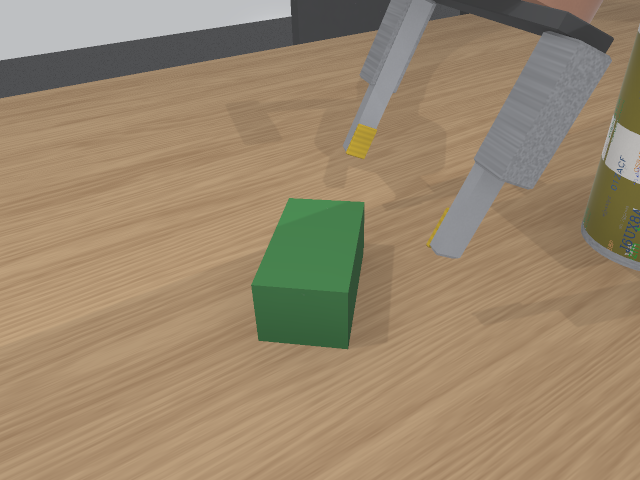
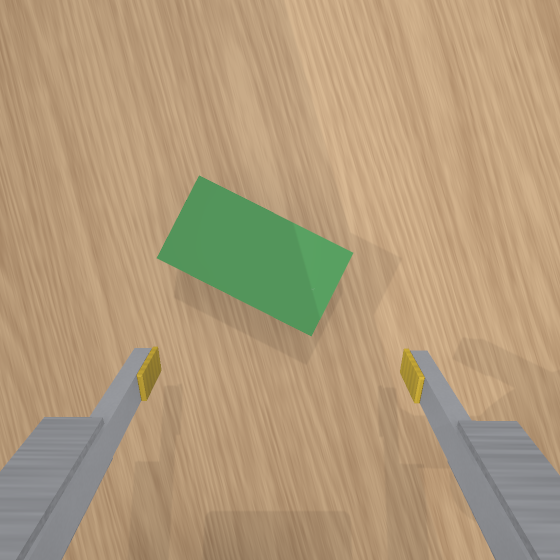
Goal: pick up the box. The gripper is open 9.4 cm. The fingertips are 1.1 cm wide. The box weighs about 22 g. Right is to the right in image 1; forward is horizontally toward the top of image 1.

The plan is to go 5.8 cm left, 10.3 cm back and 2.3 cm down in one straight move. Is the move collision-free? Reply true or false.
false
